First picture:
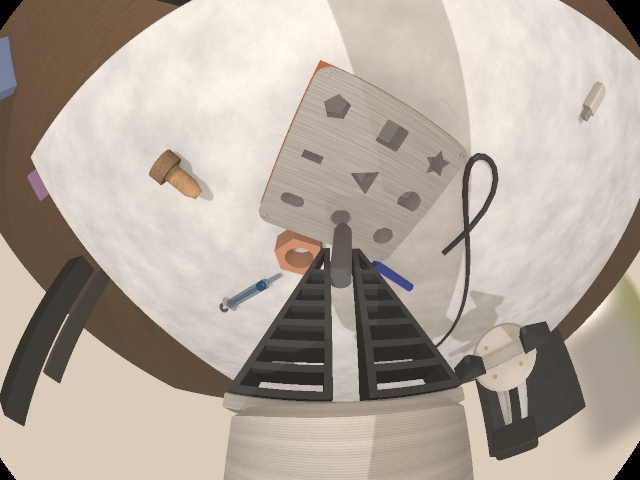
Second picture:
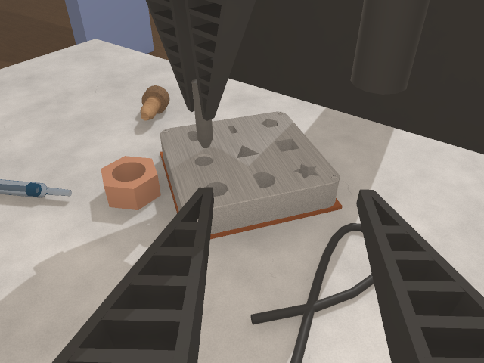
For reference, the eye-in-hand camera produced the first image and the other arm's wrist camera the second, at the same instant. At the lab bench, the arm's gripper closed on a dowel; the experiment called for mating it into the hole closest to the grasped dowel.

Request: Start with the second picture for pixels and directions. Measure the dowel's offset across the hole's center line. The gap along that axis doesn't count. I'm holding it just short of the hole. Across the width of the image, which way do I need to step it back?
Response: To the left.
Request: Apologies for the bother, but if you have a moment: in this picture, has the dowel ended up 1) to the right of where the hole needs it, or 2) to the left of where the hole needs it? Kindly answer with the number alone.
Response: 1
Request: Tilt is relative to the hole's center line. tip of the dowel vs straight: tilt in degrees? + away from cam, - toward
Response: -6°
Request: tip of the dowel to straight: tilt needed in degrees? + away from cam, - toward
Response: +6°
